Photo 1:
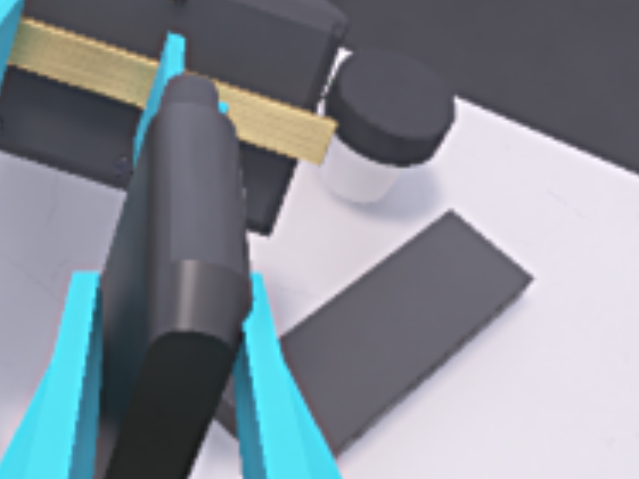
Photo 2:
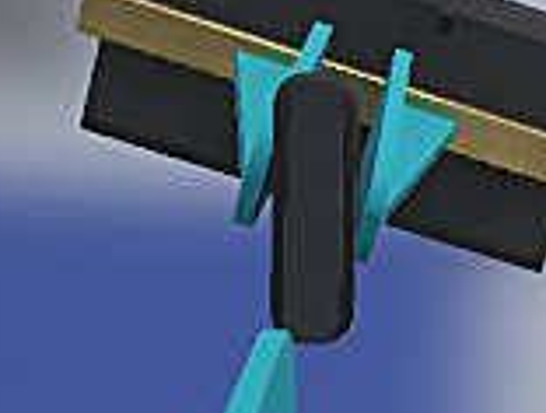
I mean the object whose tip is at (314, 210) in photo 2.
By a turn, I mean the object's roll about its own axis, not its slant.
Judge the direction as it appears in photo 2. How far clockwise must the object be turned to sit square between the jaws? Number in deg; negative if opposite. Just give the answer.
16

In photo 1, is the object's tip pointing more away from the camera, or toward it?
Away

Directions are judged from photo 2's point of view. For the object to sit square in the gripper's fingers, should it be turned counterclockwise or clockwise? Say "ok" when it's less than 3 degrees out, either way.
Clockwise

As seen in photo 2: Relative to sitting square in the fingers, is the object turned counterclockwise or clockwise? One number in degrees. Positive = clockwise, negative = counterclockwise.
-16

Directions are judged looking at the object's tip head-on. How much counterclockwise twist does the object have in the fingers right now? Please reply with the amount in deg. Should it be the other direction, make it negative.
16
